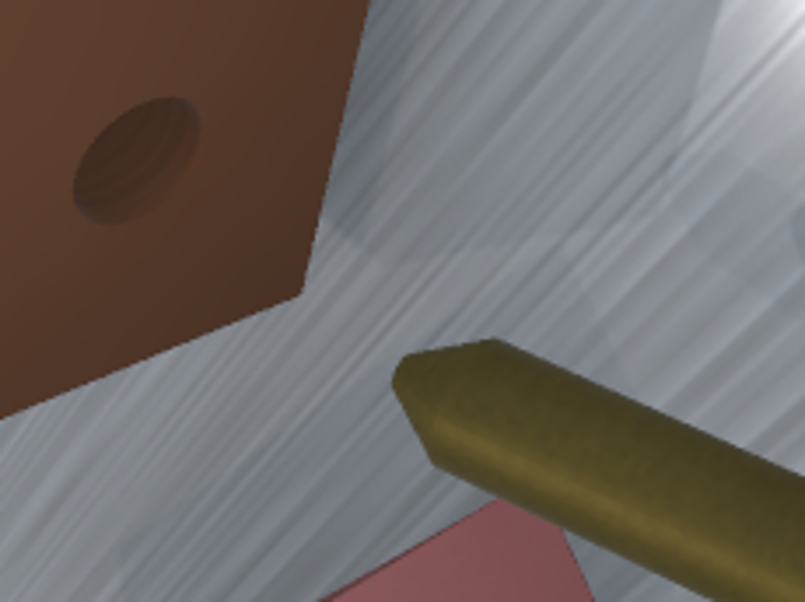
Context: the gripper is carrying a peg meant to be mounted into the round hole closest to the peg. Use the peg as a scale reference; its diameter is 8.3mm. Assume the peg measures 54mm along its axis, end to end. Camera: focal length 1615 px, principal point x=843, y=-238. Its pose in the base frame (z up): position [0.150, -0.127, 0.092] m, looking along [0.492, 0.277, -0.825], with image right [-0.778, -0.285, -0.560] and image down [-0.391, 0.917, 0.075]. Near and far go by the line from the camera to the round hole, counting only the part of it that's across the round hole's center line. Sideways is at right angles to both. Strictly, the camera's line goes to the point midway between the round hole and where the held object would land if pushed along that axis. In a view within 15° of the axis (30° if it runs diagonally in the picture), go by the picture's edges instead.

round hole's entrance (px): x=141, y=161
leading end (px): x=402, y=371
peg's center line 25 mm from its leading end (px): x=750, y=534
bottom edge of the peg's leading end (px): x=392, y=388
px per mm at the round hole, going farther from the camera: 9.0
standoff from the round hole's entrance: 29.4 mm
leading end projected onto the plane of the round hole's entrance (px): x=145, y=141
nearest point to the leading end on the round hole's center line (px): x=397, y=392
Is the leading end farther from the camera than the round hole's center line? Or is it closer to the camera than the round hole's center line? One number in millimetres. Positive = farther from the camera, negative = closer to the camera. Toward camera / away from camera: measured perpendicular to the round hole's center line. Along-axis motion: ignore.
-1.3
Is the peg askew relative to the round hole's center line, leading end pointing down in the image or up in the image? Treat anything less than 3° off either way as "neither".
down
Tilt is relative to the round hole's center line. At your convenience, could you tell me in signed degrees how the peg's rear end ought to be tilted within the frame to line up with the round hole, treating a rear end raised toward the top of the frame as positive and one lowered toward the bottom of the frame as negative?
-14°
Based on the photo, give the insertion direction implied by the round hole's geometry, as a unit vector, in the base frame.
[1.00, 0.00, 0.00]
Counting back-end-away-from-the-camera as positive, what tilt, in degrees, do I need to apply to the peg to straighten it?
-7 degrees
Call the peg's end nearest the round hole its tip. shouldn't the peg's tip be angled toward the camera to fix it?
no
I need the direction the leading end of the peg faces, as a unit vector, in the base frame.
[0.96, 0.08, 0.26]
